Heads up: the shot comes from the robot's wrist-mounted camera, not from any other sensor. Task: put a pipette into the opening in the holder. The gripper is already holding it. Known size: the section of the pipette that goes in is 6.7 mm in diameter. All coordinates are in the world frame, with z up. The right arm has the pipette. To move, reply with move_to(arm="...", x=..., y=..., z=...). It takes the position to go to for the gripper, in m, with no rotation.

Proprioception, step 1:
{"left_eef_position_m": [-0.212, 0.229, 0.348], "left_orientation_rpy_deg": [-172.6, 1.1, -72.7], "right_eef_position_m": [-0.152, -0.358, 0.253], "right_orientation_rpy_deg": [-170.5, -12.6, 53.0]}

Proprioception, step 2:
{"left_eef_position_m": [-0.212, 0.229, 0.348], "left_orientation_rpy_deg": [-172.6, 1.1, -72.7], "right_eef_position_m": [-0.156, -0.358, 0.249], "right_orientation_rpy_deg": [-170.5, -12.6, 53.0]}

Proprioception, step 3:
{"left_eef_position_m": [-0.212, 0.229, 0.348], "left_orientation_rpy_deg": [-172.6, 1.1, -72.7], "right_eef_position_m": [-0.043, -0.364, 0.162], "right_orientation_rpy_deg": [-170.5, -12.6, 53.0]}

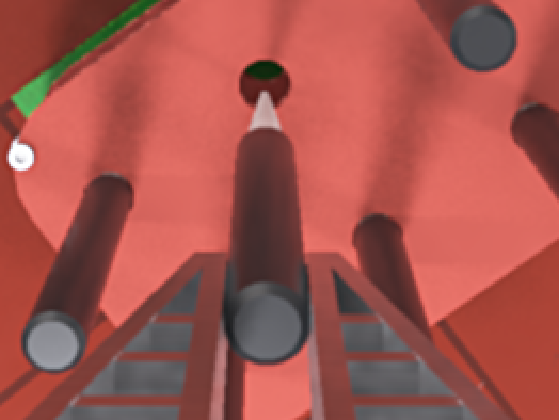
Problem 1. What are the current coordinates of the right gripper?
[-0.043, -0.364, 0.162]

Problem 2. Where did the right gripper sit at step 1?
[-0.152, -0.358, 0.253]
